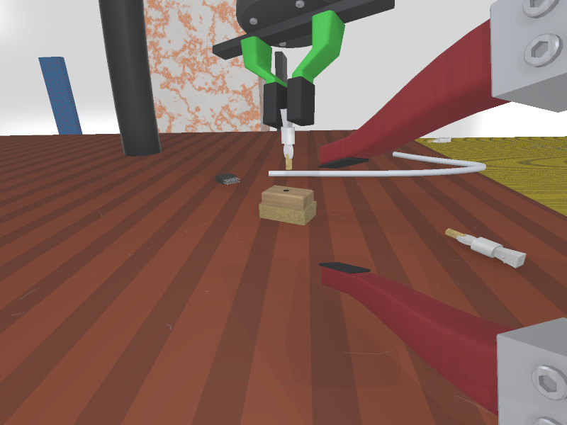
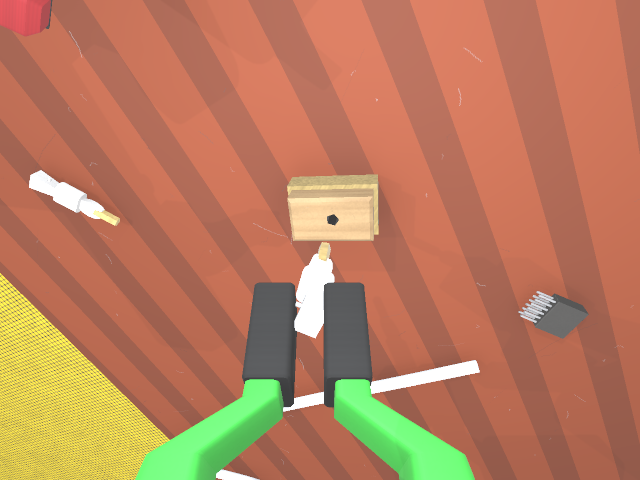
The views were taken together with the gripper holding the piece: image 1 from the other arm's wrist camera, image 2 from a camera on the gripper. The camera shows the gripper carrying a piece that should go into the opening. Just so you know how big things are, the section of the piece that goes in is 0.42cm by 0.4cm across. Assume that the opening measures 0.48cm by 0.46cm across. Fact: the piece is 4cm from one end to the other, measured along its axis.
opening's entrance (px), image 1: (286, 190)
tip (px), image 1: (289, 169)
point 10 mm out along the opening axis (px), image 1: (285, 176)
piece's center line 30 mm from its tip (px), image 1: (287, 124)
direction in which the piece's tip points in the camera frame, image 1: [0.04, 0.94, 0.35]
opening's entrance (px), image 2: (332, 219)
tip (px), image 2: (325, 246)
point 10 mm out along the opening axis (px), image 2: (329, 232)
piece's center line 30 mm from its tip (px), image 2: (312, 301)
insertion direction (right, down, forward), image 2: [0.15, -0.50, 0.85]
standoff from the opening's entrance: 15 mm
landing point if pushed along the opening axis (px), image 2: (330, 226)
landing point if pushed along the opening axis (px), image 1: (289, 189)
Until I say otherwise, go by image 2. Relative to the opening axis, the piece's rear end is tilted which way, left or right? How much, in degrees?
right, 1°
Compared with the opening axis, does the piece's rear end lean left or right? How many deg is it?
right, 1°
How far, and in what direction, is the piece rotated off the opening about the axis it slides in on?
27 degrees clockwise
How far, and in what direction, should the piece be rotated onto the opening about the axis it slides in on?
27 degrees counterclockwise
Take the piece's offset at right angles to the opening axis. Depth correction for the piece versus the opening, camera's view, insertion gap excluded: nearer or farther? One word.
nearer
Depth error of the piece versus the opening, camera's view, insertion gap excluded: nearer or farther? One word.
farther
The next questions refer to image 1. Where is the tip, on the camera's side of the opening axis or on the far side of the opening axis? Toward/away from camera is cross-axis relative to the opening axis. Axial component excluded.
far side
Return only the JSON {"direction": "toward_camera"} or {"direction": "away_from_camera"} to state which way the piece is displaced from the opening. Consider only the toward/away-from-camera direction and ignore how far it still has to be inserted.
{"direction": "away_from_camera"}
